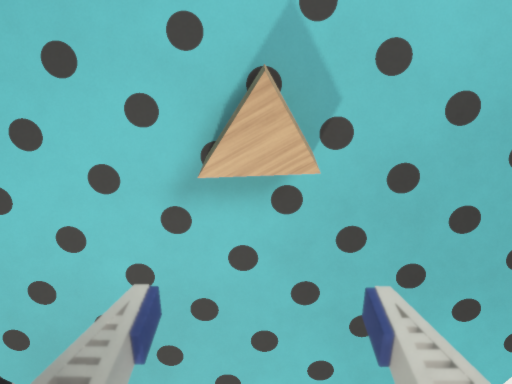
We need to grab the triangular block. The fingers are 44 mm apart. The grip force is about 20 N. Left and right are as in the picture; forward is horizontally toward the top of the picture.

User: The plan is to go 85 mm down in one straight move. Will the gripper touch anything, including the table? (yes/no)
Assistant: no
